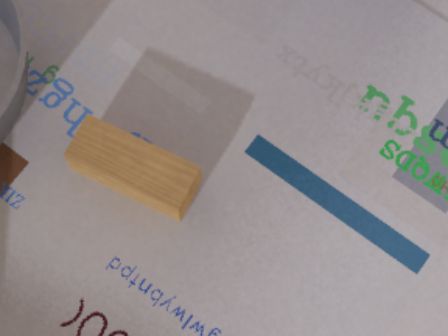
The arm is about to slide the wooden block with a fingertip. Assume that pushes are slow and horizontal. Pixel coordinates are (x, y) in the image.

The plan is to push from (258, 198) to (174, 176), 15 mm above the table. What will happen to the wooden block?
It slides along with almost no turn.
